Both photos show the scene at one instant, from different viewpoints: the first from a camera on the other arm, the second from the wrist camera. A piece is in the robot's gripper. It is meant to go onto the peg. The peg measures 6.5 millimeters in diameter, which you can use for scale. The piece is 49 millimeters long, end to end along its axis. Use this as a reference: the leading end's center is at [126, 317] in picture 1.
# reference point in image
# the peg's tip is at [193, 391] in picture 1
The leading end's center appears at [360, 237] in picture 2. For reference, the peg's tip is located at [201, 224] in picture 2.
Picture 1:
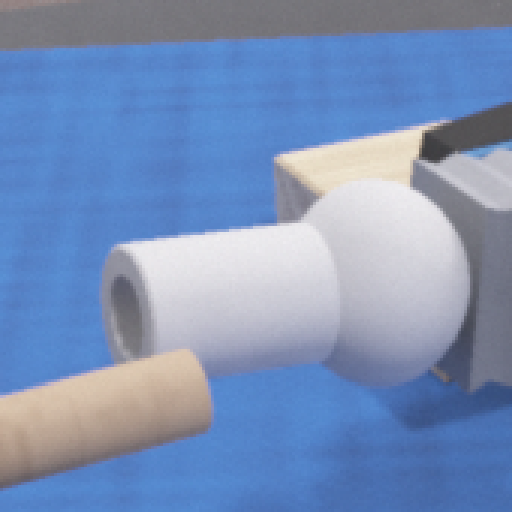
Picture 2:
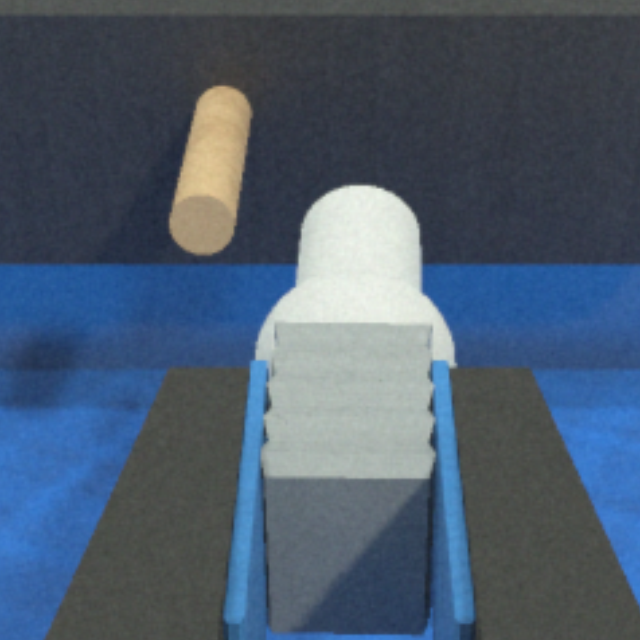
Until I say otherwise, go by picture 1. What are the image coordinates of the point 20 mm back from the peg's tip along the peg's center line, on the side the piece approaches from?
[426, 328]

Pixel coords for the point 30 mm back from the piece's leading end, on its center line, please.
[449, 273]

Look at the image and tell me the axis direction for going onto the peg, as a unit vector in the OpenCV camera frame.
[-0.89, 0.26, -0.37]

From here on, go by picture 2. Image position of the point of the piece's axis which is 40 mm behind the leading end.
[350, 485]

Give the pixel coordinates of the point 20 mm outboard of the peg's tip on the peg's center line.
[184, 313]

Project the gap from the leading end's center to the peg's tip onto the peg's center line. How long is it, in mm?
1.2 mm

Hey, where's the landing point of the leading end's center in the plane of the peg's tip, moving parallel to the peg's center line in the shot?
[360, 232]

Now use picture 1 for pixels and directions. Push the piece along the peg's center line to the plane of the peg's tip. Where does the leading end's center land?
[112, 321]

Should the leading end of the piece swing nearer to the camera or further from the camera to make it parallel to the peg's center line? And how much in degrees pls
further, 1.5°

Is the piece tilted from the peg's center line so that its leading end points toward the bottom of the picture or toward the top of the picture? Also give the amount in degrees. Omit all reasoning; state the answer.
up, 5.9°

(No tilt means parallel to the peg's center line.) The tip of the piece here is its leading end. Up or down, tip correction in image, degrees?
Down 5.9°

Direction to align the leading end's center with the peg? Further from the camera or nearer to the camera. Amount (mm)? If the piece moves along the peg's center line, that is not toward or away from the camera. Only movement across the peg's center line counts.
nearer, 14.3 mm
